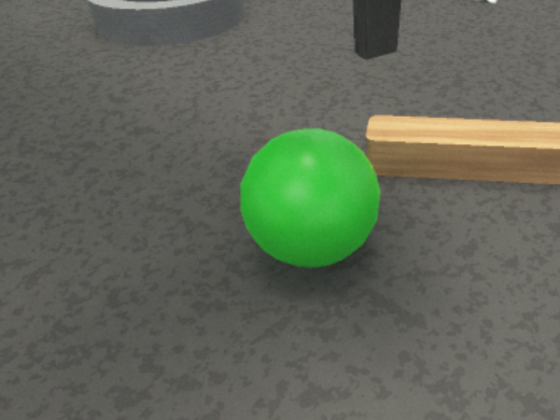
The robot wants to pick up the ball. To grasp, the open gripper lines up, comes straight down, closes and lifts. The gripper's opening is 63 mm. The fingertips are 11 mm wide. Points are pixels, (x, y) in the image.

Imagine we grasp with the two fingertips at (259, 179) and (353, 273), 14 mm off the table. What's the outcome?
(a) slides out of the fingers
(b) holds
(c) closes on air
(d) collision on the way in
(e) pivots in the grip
b
